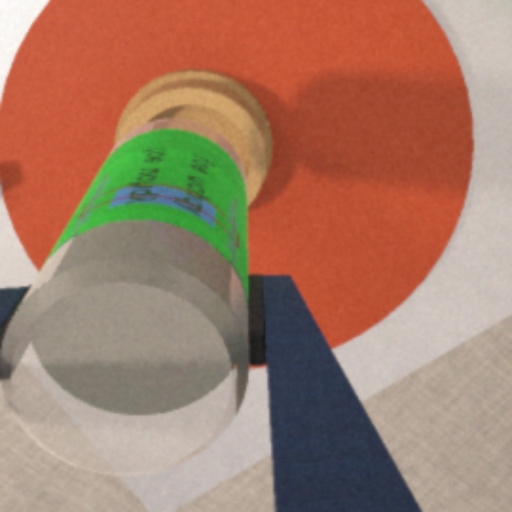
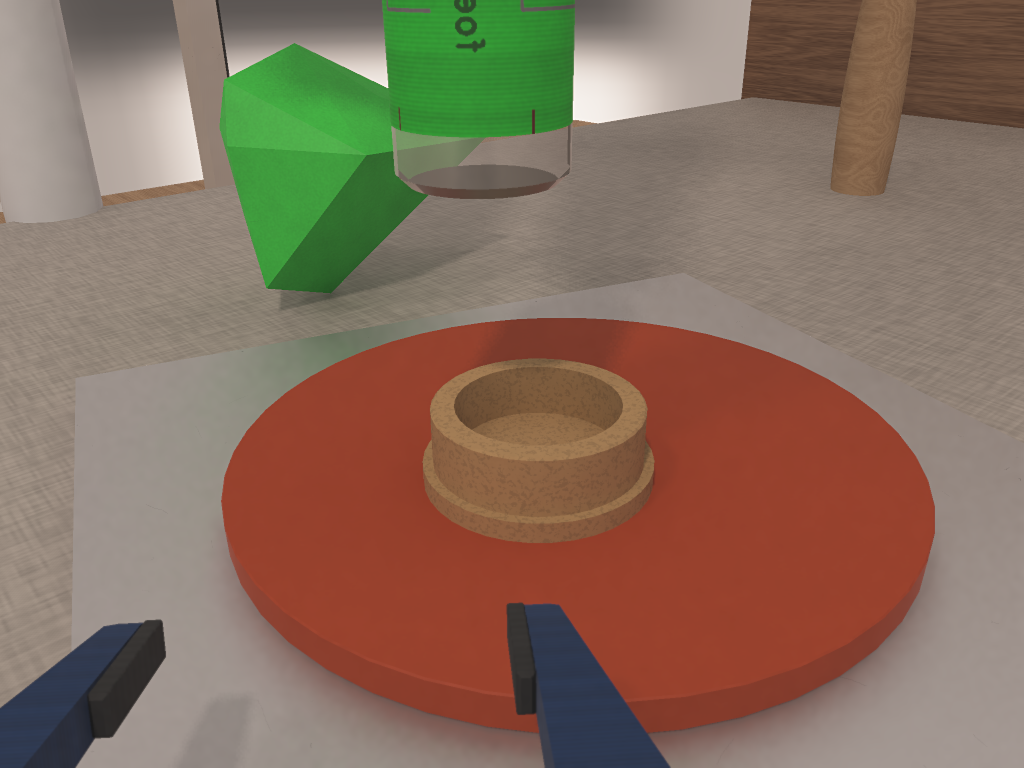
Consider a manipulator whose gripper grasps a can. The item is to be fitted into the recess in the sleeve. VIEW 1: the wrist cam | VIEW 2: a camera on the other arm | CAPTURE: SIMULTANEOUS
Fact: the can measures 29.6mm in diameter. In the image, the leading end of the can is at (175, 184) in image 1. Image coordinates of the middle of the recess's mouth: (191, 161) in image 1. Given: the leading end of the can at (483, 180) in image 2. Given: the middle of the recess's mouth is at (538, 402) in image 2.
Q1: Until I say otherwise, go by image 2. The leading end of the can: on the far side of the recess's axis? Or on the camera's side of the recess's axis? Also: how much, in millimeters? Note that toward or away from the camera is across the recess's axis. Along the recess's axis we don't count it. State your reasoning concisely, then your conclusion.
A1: Image 2: leading end at (483, 180), recess at (538, 402)
Image 1: leading end at (175, 184), recess at (191, 161)
Let g be the gap along the axis, d the offset away from image 2's camera, and s the offset to the right in image 2
s ≈ -9.3 mm
In image 2 it looks 37.5 mm out along the axis: 0.89 g + 0.46 d + 0.02 s = 37.5
In image 1 it looks -2.1 mm across the axis (right is positive): 0.93 d + 0.36 s = -2.1
Solving: g = 41.7 mm, d = 1.3 mm
Answer: Far side, 1.3 mm
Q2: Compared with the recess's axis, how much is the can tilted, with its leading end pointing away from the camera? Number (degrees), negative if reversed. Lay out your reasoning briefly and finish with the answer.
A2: If it were straight, the can would be seen about 77° from end-on
It's seen about 77° from end-on
Its back end leans 77 - 77 = 0°
Answer: 0
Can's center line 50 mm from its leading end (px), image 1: (141, 313)
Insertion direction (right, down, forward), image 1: [-0.07, -0.23, 0.97]
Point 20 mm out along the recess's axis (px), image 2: (538, 303)
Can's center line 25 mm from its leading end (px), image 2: (479, 19)
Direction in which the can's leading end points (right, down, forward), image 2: [0.01, 0.90, 0.44]
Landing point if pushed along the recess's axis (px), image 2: (489, 400)
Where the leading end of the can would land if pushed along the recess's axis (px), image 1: (190, 128)
